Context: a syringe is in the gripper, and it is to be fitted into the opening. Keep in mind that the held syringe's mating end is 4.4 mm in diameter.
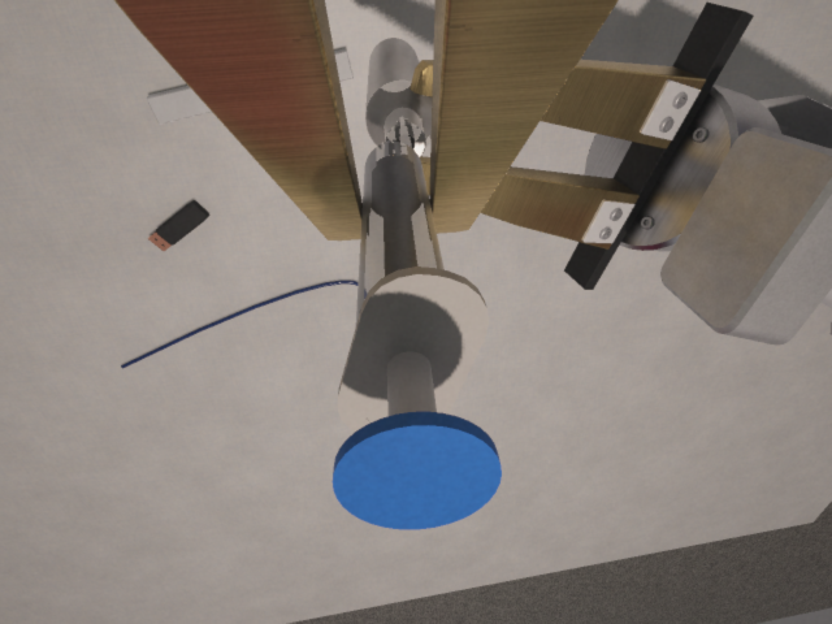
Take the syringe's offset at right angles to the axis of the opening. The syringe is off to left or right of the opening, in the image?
Left

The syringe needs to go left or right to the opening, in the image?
Right
